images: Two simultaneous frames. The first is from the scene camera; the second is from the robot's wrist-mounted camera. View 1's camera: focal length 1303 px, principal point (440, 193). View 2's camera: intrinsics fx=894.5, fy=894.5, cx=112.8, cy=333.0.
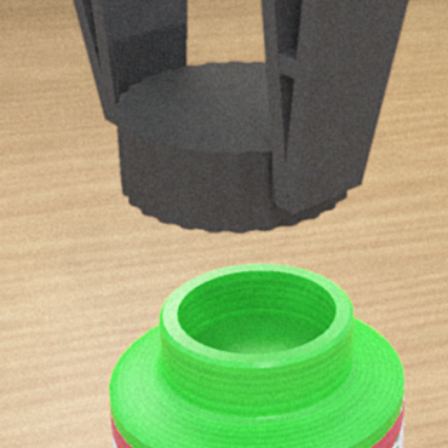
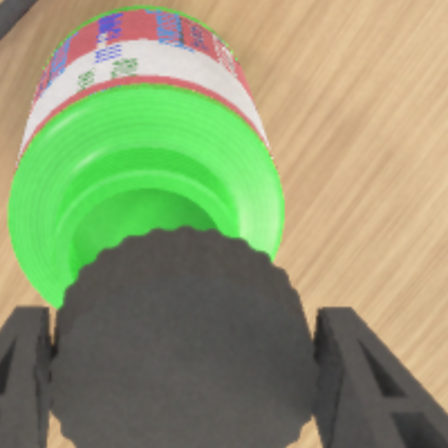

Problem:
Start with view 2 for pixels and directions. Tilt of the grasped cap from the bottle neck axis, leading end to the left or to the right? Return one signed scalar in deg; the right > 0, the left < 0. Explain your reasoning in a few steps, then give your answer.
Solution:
Leading end at (178, 337)
10 mm back along its center line: (181, 373)
If it were straight, that would be at (181, 373)
The difference has a component of 0.0 px to the right
At about 6.47 px/mm, that's 0.0 / 6.47 = 0.0 mm
Its tail end leans asin(0.0 / 10) = 0° that way
Final answer: 0
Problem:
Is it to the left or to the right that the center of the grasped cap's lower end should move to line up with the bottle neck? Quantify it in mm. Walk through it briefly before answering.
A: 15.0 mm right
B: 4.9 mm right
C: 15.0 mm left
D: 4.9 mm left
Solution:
Leading end at (178, 337), bottle neck at (146, 260)
Gap along the axis ≈ 25.1 mm
Pushed straight on, it lands at (172, 262)
Its miss has a component of 25.9 px to the right
Scale that way ≈ 5.34 px/mm
Offset = 25.9 / 5.34 = 4.9 mm
Final answer: D
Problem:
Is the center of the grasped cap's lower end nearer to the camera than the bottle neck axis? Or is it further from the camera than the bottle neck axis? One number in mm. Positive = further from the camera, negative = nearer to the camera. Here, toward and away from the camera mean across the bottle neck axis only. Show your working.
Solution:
View 2: leading end at (178, 337), bottle neck at (146, 260)
View 1: leading end at (238, 178), bottle neck at (257, 310)
Let g be the gap along the axis, d the offset away from view 2's camera, and s the offset to the right in view 2
s ≈ 4.8 mm
In view 2 it looks 12.9 mm out along the axis: 0.49 g + 0.87 d - 0.03 s = 12.9
In view 1 it looks 23.5 mm out along the axis: 0.85 g + 0.37 d + 0.38 s = 23.5
Solving: g = 25.1 mm, d = 0.8 mm
Final answer: 0.8
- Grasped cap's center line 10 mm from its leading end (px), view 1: (237, 127)
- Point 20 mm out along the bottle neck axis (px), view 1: (255, 214)
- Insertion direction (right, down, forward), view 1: [-0.04, 0.89, 0.45]
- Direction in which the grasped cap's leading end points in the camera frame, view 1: [-0.04, 0.89, 0.45]
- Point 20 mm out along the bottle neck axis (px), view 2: (148, 317)
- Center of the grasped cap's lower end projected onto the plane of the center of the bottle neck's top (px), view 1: (242, 299)
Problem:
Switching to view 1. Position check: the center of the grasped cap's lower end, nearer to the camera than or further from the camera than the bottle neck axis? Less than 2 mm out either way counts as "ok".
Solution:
Further
